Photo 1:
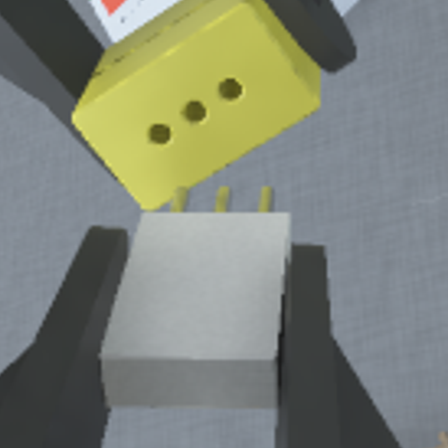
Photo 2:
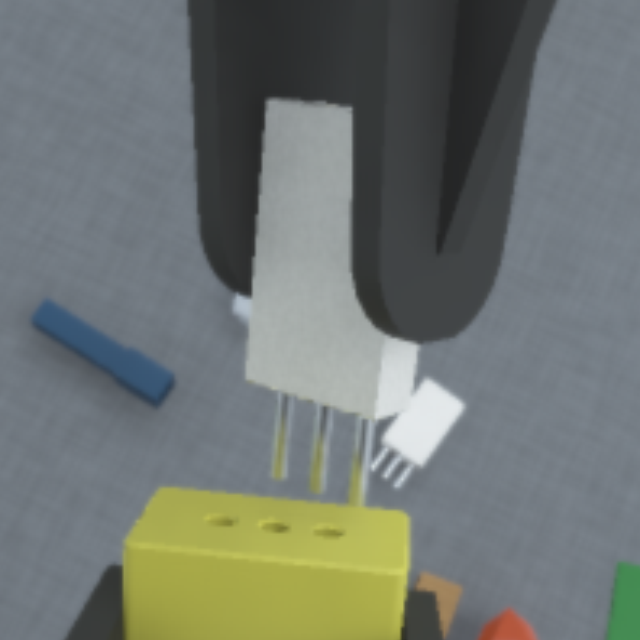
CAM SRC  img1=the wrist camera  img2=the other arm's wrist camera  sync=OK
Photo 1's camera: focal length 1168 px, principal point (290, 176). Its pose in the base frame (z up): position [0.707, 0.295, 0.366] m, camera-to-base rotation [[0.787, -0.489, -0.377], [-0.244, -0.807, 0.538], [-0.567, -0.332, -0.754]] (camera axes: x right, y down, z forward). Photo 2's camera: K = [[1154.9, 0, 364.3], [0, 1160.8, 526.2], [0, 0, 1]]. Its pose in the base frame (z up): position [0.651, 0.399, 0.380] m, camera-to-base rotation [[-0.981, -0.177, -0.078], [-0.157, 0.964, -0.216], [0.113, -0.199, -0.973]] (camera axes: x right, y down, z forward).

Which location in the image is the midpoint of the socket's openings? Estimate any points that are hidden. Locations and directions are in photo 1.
(194, 113)

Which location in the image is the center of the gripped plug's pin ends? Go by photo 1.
(225, 193)

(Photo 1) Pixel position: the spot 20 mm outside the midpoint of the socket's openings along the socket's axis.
(174, 189)

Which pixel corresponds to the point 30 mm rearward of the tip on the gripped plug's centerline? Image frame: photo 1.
(197, 338)

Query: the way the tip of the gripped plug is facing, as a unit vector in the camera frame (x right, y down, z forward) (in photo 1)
[0.04, -0.45, 0.89]

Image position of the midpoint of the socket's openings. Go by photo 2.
(274, 525)

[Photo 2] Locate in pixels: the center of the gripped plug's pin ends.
(316, 489)

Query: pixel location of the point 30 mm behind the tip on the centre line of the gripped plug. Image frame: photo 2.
(347, 188)

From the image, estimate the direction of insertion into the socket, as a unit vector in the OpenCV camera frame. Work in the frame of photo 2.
[-0.09, 0.93, 0.37]

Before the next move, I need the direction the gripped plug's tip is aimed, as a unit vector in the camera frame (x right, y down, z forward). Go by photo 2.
[-0.11, 0.93, 0.36]

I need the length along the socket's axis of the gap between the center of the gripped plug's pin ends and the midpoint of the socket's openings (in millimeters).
0 mm

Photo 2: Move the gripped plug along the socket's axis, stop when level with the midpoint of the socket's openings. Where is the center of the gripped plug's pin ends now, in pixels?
(316, 491)

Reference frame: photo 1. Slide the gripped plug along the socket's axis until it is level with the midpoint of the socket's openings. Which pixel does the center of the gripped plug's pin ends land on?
(225, 192)

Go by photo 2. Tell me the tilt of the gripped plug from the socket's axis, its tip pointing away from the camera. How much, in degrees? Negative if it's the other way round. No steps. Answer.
-1

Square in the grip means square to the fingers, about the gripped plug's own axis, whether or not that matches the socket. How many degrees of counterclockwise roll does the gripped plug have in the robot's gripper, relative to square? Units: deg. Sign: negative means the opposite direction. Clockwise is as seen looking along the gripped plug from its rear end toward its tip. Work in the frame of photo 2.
+6

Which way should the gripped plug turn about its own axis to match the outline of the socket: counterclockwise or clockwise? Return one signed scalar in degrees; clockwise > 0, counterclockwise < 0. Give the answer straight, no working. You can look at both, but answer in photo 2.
-33

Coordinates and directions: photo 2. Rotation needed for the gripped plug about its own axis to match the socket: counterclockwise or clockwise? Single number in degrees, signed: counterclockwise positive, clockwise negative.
+33

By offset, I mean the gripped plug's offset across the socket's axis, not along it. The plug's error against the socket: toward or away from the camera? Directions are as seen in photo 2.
Away

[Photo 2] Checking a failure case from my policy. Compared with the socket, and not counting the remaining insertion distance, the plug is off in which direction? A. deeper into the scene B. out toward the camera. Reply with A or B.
A

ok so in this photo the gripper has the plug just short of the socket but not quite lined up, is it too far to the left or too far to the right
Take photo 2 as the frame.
too far to the right

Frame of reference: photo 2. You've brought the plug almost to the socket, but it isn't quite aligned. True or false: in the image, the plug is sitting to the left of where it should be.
False

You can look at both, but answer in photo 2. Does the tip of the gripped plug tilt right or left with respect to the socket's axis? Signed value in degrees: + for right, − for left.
-1

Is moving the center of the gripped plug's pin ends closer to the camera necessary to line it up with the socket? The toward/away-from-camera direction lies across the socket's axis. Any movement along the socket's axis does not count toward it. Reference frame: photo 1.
yes

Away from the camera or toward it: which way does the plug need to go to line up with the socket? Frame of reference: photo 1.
toward

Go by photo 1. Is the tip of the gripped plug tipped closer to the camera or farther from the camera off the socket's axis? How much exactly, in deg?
closer, 1°

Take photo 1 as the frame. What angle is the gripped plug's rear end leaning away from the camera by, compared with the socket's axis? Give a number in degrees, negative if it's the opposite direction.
+1
